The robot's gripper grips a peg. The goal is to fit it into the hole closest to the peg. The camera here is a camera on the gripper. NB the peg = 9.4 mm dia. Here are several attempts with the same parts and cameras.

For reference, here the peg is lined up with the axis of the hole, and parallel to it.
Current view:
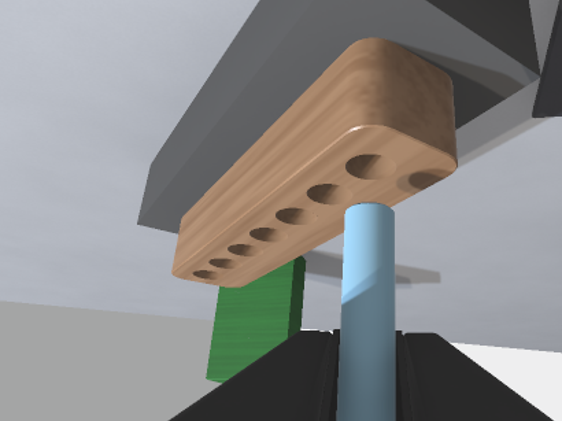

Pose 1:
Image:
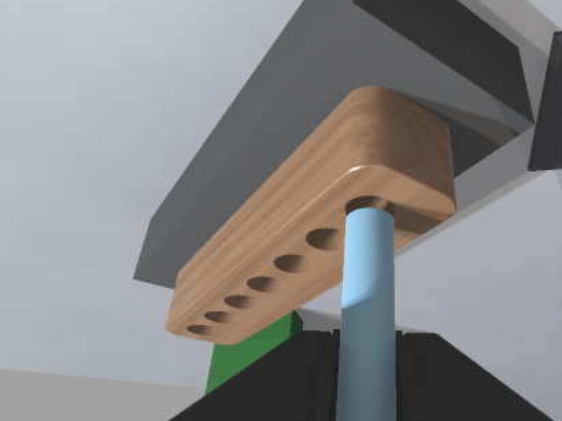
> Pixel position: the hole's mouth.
(370, 210)

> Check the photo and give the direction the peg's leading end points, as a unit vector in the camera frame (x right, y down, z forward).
[0.01, -0.85, 0.53]

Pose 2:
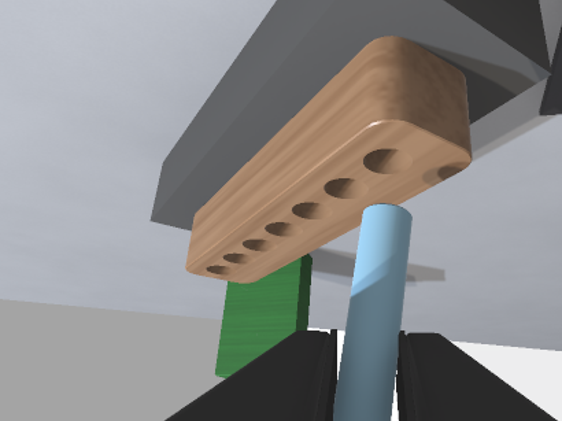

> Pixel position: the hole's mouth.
(387, 161)

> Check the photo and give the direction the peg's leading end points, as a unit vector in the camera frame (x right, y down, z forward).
[0.13, -0.90, 0.42]
